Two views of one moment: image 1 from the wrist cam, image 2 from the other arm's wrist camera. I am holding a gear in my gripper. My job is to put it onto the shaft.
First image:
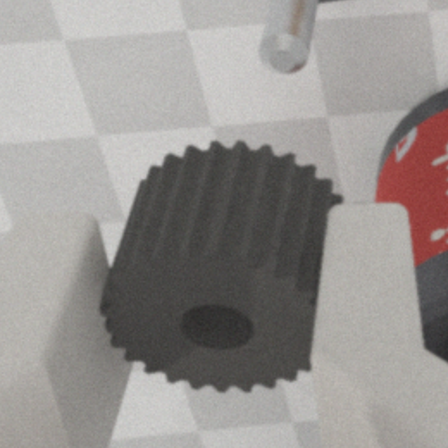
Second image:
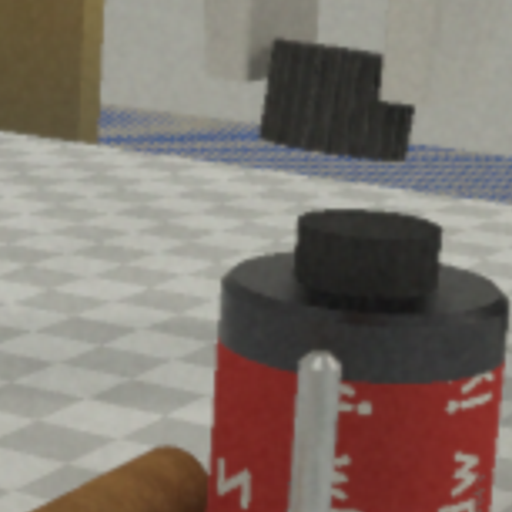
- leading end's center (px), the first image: (243, 214)
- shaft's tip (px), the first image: (282, 60)
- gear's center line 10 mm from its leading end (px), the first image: (227, 285)
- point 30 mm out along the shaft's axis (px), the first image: (251, 205)
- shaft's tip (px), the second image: (321, 354)
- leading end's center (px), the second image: (331, 148)
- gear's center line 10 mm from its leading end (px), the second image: (342, 85)
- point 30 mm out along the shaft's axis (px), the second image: (334, 170)
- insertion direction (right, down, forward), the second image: [-0.04, 0.97, 0.24]
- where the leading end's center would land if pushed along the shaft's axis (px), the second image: (316, 356)
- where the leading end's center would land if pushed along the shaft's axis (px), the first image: (279, 49)

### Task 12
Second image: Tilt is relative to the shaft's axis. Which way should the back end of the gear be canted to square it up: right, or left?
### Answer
It should be canted left.

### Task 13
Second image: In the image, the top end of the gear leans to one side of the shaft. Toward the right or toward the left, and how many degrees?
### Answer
Toward the right, 5.2°

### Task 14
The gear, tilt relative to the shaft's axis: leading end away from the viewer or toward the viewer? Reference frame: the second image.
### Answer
toward

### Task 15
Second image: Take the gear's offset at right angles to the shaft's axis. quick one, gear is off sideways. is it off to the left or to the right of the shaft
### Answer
to the left

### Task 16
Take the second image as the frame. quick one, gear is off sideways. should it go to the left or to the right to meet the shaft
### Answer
to the right

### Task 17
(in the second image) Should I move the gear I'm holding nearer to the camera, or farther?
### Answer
I should move it farther.

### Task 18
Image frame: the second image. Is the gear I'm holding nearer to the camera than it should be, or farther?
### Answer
It's nearer than it should be.

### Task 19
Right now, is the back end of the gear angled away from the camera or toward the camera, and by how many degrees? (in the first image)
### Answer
Away from the camera, 6.8 degrees

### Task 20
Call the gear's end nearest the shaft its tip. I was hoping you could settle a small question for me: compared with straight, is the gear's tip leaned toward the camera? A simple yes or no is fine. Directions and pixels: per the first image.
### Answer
Yes

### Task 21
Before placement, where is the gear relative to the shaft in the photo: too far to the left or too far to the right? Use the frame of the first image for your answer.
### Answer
It's too far to the left.
